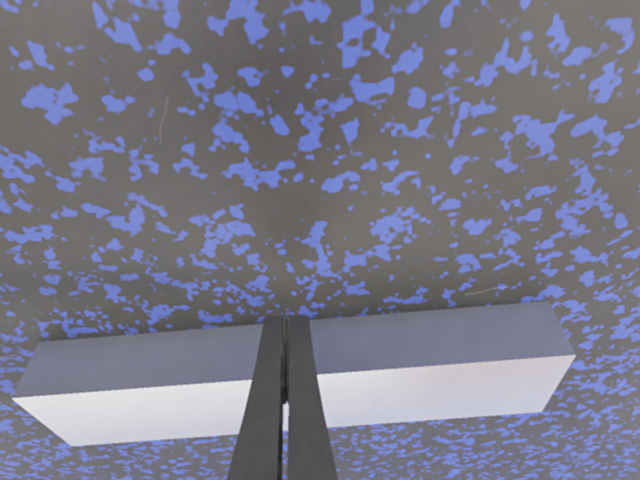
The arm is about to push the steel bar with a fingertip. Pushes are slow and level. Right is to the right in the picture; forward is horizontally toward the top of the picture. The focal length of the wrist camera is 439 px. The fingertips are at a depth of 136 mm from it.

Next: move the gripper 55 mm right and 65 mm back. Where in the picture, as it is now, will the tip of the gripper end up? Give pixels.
[428, 409]

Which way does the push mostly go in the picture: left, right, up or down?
right

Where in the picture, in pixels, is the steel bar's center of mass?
[295, 377]

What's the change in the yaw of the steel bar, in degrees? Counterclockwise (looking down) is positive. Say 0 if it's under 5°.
-25
